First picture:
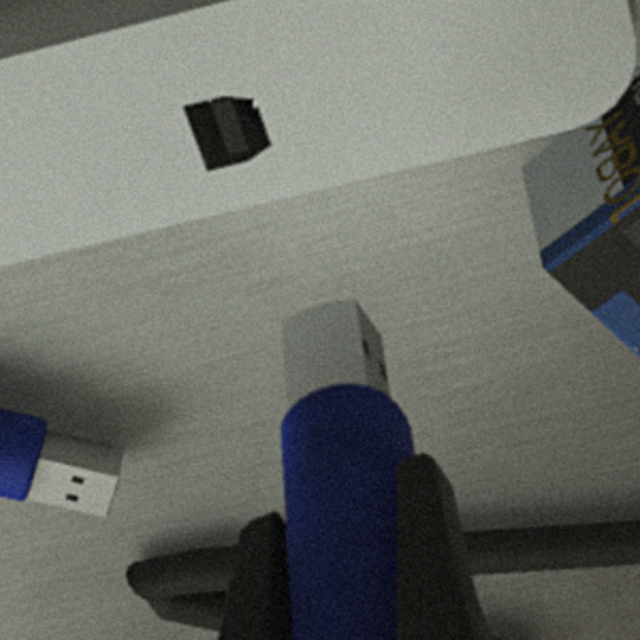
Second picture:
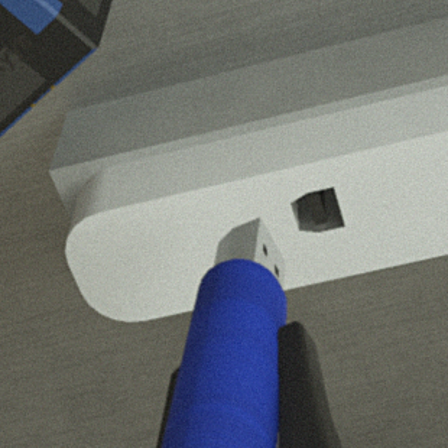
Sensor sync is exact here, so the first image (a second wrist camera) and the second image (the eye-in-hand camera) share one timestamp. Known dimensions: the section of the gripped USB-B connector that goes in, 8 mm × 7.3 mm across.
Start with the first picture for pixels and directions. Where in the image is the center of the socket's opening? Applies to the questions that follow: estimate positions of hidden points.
[229, 130]

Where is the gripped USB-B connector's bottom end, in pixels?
[334, 330]

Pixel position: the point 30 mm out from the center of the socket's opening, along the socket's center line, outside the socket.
[204, 303]

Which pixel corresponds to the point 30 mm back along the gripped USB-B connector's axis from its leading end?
[365, 606]

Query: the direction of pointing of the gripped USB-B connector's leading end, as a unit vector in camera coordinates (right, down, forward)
[-0.09, -0.54, 0.84]

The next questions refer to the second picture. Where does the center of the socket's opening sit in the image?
[317, 212]

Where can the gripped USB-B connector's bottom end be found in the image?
[250, 247]

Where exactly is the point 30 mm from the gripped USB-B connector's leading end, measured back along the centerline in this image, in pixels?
[228, 389]

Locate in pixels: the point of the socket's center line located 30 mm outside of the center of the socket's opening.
[332, 343]

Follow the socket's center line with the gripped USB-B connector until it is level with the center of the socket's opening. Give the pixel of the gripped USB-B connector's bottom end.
[249, 163]

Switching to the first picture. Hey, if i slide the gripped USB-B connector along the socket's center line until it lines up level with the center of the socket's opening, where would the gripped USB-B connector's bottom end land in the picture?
[335, 207]

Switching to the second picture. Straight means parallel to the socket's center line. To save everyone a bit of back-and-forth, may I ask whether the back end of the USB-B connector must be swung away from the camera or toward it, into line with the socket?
Away

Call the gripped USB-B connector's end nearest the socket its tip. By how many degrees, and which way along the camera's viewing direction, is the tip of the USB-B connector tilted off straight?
7° away from the camera

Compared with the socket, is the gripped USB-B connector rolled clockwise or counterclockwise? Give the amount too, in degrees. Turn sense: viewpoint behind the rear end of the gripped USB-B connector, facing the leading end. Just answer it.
Counterclockwise, 12°

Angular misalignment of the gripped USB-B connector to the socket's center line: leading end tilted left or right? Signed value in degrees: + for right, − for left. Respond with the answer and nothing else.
5

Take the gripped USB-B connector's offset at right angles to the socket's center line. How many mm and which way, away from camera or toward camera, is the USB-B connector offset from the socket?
10 mm toward the camera.

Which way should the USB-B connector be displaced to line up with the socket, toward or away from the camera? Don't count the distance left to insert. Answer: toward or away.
away
